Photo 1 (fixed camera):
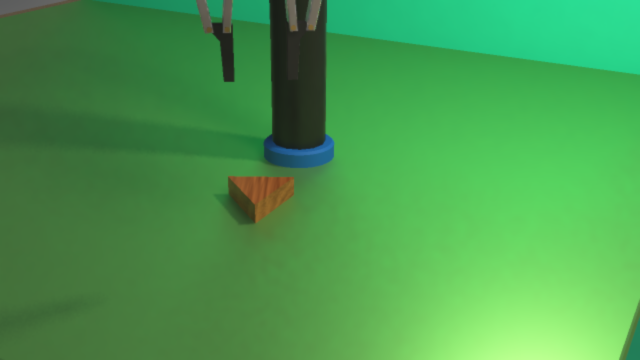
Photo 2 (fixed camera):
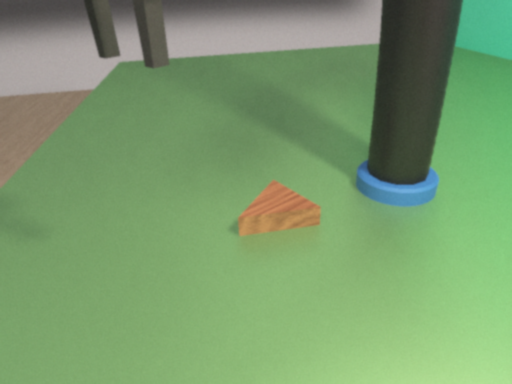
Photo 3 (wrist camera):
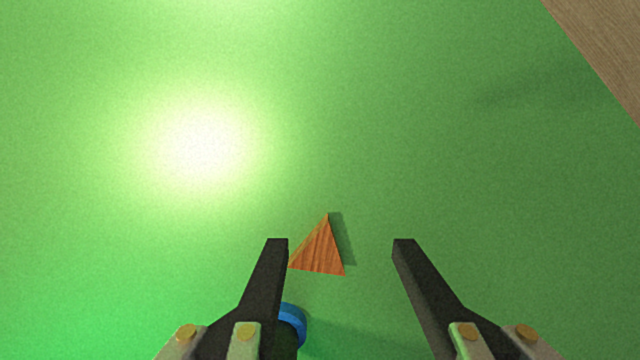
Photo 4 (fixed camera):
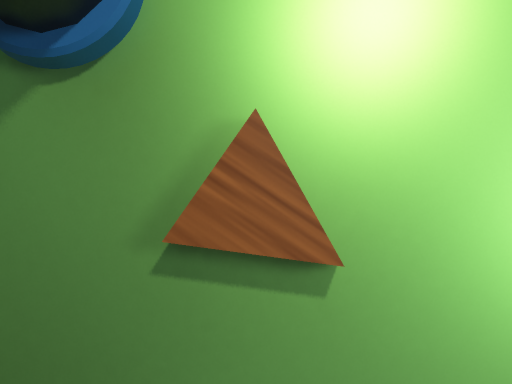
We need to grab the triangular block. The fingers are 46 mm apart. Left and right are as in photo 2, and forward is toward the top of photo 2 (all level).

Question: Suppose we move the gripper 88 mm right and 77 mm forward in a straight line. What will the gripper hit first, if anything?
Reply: Nothing
